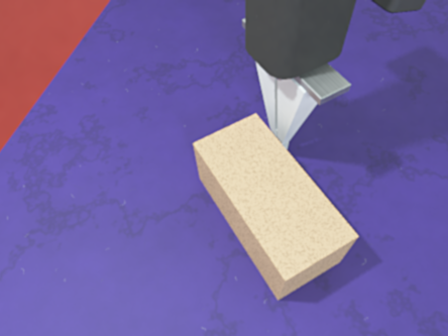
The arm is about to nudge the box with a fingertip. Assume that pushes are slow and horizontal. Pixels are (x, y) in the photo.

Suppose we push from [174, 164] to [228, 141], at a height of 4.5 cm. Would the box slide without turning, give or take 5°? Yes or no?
No
